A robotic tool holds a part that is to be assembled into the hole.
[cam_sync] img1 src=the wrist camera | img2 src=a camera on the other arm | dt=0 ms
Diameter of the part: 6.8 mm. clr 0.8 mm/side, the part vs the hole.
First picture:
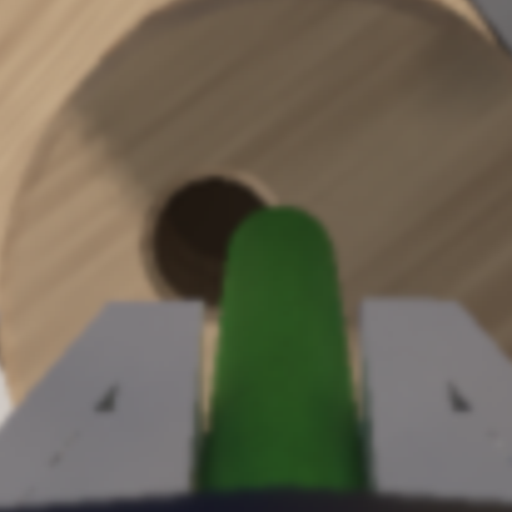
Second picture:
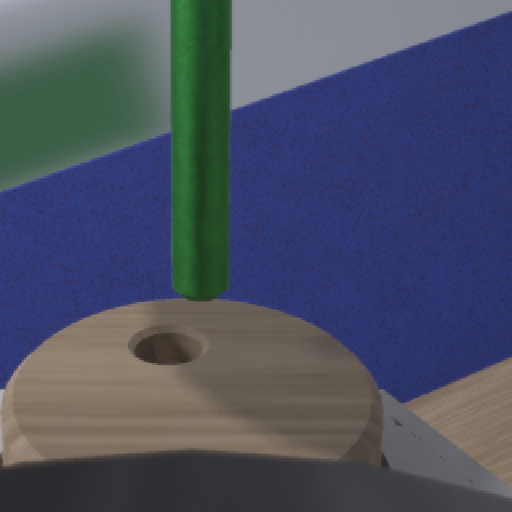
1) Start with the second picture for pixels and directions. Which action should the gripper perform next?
Move the part 3.9 mm left and 2.3 mm away from the camera. Then slide it straight in.
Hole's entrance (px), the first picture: (214, 244)
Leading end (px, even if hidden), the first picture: (281, 258)
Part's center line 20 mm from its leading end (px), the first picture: (282, 331)
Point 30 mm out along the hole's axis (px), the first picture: (196, 352)
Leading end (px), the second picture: (200, 293)
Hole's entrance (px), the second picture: (168, 343)
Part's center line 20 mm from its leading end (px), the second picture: (200, 126)
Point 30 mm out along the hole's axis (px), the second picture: (167, 103)
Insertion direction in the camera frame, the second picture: [0.00, 0.99, 0.17]
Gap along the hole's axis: 7.6 mm
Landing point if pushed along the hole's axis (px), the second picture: (200, 352)
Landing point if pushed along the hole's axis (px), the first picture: (281, 236)
